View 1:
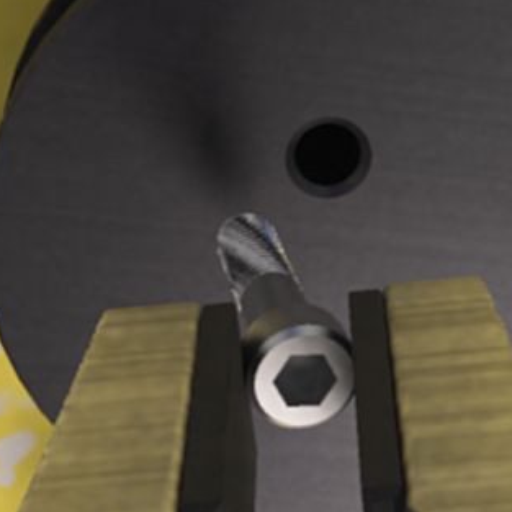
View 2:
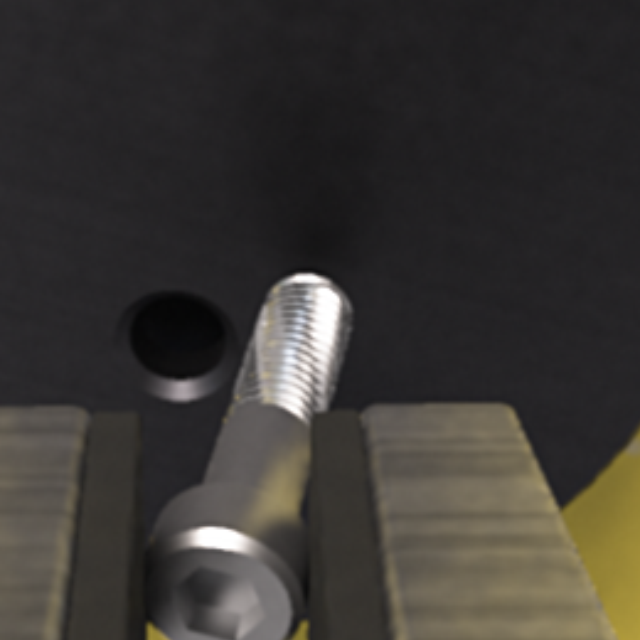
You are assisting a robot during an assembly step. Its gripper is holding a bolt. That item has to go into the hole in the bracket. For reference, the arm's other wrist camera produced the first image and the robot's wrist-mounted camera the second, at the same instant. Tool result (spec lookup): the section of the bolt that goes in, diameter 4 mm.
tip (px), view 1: (245, 239)

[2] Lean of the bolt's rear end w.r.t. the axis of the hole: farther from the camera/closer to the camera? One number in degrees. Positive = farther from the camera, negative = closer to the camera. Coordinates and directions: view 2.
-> 3
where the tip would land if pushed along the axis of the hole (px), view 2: (312, 279)
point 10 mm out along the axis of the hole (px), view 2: (150, 464)
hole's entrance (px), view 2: (176, 345)
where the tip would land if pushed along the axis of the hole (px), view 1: (242, 221)
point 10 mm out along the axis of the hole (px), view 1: (346, 218)

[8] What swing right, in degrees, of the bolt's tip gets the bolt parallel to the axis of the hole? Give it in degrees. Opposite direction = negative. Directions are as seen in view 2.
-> -6

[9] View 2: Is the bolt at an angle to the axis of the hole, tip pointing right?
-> yes
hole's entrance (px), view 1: (328, 158)

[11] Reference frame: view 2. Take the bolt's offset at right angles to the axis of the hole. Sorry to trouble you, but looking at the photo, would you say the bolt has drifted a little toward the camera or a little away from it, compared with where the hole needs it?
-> toward

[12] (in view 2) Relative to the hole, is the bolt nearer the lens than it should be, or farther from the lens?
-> Nearer
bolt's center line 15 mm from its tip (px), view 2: (245, 514)
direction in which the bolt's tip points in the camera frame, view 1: [-0.21, -0.41, 0.89]
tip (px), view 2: (308, 311)
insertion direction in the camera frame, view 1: [-0.11, -0.46, 0.88]

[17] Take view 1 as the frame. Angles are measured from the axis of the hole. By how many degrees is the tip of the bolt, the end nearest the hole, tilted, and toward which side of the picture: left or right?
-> 6° to the left

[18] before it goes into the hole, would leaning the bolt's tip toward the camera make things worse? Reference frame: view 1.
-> no

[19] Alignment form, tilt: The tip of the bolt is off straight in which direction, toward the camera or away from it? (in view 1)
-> The tip is off straight by 2° away from the camera.

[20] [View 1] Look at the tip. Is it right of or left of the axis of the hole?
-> left
